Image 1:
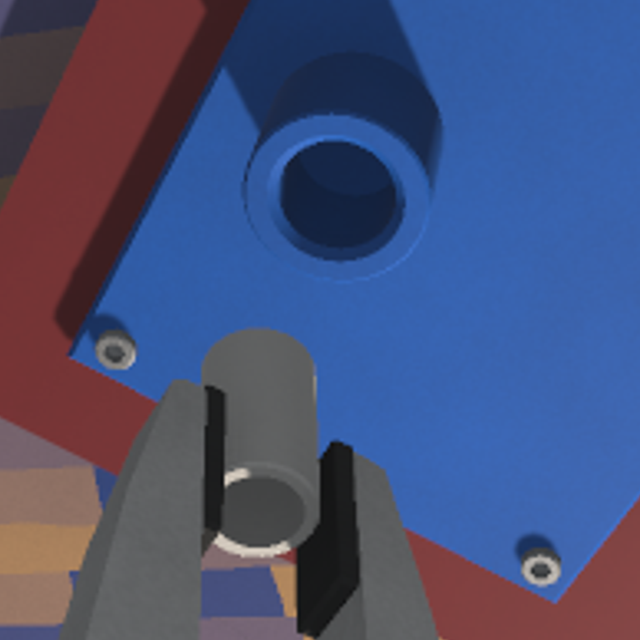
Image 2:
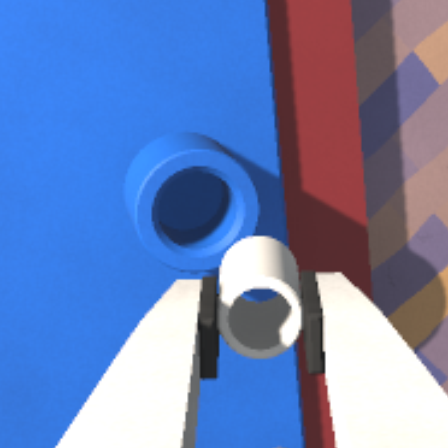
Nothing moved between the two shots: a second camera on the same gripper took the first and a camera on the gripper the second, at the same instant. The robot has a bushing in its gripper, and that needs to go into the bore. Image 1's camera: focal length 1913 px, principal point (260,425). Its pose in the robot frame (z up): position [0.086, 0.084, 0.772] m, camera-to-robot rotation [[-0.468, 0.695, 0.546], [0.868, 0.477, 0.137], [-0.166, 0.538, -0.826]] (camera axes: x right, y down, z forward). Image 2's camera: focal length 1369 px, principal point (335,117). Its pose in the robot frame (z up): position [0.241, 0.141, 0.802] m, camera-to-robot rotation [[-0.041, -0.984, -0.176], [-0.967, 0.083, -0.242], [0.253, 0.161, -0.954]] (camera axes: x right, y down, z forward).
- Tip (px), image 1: (258,374)
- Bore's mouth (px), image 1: (335,199)
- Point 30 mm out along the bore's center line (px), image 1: (296,329)
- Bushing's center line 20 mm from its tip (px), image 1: (258,509)
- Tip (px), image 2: (258,273)
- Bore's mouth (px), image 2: (198,212)
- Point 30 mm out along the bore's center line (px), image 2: (229,257)
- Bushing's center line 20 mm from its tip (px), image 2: (260,317)
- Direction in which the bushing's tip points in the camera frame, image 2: [-0.07, -0.17, 0.98]
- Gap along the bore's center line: 40.8 mm
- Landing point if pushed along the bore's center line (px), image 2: (211,209)
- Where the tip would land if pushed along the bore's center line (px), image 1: (317,191)
